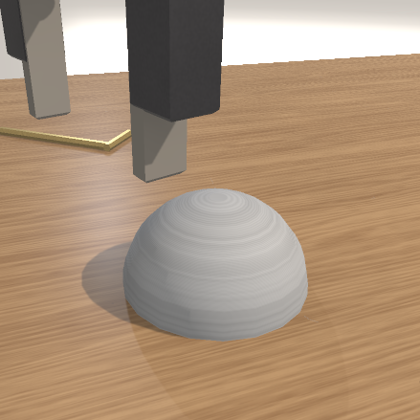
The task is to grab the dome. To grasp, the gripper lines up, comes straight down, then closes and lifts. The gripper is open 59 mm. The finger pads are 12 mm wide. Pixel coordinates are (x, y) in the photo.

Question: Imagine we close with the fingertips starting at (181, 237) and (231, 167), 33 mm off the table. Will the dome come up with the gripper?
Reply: No.
